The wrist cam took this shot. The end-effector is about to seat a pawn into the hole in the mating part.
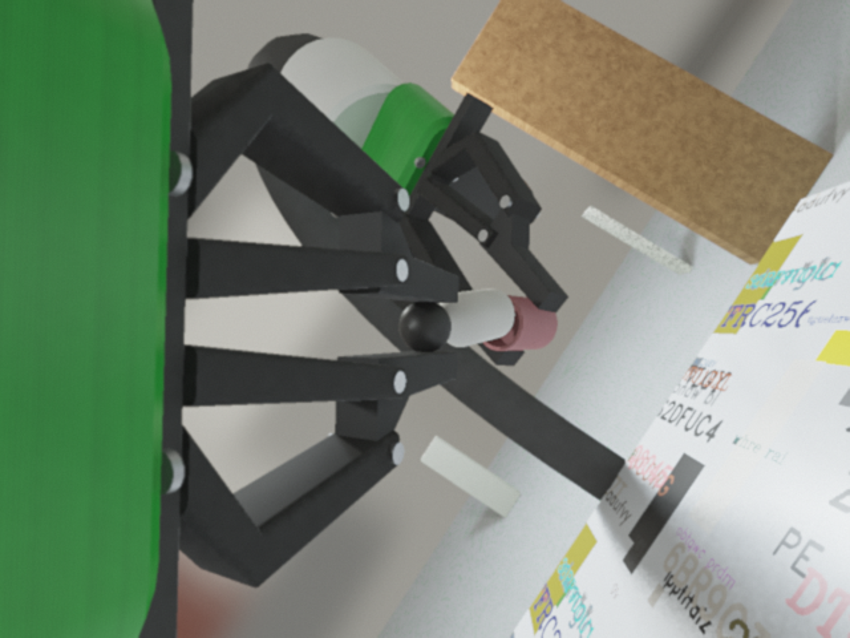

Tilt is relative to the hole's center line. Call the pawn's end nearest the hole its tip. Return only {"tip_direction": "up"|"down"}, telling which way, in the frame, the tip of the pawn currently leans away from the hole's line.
{"tip_direction": "up"}
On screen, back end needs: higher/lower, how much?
Higher, 8°
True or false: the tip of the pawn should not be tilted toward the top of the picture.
True
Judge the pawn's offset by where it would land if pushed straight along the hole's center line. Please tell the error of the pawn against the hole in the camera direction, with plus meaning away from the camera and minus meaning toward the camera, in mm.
-3.4 mm
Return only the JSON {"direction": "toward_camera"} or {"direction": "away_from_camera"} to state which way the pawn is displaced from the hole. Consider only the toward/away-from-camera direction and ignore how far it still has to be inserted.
{"direction": "toward_camera"}
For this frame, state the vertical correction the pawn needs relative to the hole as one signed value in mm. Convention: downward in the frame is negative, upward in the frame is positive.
-3.0 mm
